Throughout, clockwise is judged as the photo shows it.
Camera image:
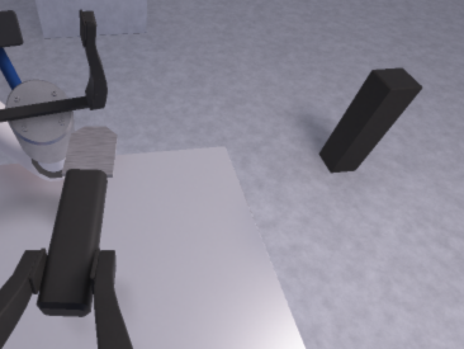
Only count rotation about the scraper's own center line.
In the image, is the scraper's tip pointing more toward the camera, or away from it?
away
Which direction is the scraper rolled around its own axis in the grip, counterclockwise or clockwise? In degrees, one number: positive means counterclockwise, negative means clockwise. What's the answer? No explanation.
-0.1
